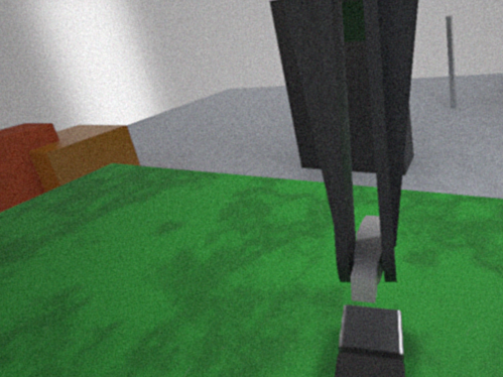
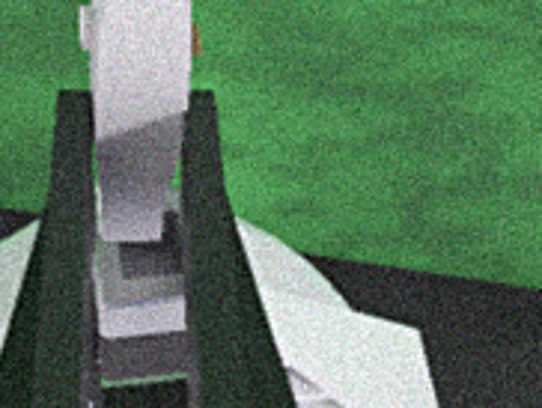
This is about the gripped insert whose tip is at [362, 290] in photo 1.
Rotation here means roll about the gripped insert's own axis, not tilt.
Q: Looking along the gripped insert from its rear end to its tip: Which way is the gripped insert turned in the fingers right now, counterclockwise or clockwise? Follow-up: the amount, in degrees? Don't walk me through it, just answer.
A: counterclockwise, 4°
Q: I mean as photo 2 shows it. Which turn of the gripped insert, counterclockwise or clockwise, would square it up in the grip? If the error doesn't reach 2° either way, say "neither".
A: clockwise
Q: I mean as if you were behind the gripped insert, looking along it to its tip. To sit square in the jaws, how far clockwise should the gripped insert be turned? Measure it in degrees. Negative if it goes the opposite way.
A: 4
